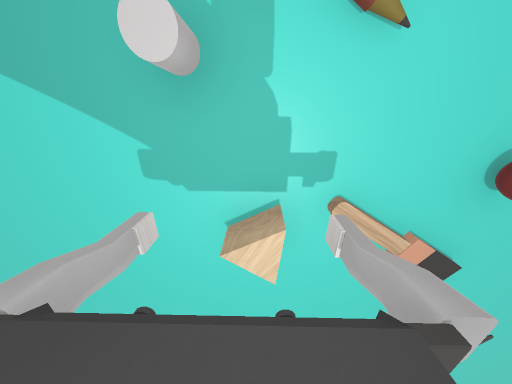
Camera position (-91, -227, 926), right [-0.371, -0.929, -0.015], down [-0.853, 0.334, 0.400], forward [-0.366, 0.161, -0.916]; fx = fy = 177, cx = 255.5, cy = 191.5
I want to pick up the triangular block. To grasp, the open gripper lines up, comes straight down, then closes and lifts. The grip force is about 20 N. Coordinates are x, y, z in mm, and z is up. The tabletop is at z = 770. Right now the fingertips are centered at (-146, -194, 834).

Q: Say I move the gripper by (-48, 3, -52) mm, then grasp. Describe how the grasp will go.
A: It's held firmly, and lifts cleanly.

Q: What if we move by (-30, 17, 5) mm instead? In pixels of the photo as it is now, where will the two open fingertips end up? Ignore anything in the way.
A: (156, 271) and (314, 274)

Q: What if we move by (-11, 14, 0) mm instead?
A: (148, 244) and (309, 247)

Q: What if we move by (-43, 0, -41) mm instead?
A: (206, 236) and (322, 238)

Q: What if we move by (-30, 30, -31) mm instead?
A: (166, 241) and (287, 243)
